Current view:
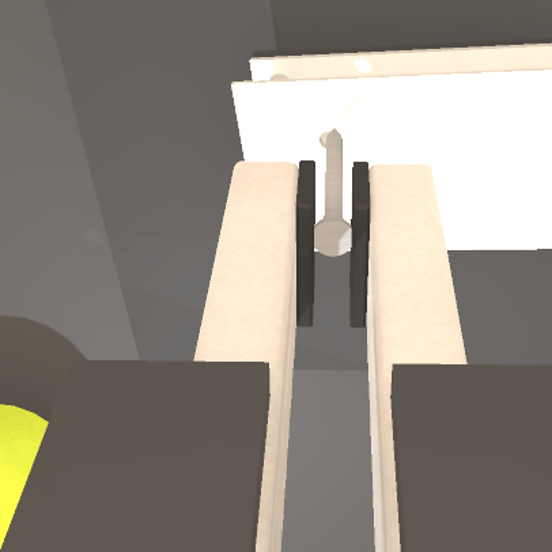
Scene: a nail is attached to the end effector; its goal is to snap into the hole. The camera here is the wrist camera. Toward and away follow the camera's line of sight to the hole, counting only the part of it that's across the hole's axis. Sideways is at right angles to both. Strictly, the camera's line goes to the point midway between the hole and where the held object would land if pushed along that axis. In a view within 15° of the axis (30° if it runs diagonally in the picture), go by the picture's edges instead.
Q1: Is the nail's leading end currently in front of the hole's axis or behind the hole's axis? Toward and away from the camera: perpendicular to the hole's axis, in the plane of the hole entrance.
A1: In front

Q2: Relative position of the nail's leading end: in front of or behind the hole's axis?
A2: In front

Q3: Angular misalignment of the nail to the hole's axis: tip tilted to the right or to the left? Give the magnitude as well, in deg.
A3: Left, 10 deg

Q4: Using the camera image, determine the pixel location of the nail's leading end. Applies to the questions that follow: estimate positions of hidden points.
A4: (334, 129)

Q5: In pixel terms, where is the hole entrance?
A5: (328, 140)

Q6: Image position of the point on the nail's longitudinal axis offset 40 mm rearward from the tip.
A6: (332, 236)

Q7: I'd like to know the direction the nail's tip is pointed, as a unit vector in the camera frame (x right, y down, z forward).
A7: [-0.02, -0.53, 0.85]

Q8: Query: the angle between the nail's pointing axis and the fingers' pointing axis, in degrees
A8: 0 deg

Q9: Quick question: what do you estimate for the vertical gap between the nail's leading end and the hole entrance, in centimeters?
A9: 0.13 cm

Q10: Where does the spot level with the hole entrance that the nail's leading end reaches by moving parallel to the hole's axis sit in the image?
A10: (335, 126)
